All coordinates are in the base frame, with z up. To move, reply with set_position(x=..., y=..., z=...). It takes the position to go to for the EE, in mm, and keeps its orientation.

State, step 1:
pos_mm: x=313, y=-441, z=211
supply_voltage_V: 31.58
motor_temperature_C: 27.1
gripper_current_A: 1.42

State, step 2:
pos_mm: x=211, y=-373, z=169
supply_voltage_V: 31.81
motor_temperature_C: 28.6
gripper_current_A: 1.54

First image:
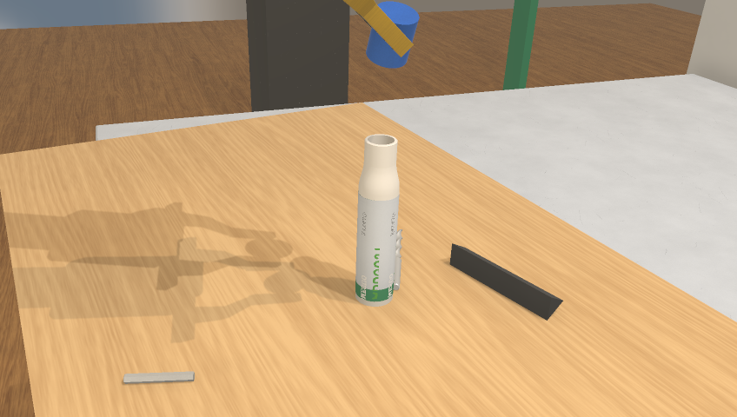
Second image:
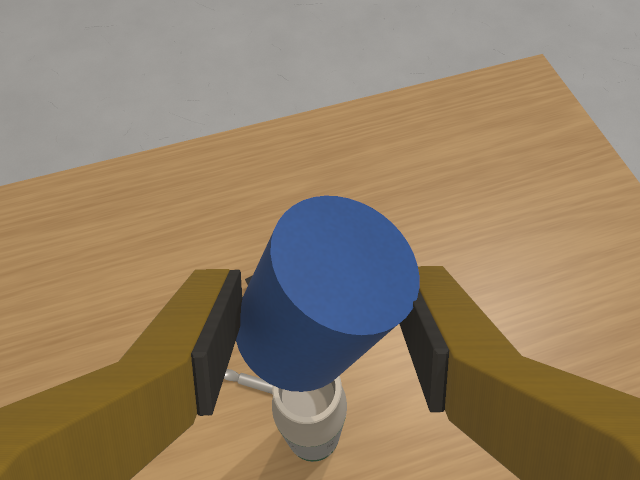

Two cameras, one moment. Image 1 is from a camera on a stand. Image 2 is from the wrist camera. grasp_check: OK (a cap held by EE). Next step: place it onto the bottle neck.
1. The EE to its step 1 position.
set_position(x=313, y=-441, z=211)

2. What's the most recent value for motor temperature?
28.6 C

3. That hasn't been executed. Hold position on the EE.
set_position(x=211, y=-373, z=169)
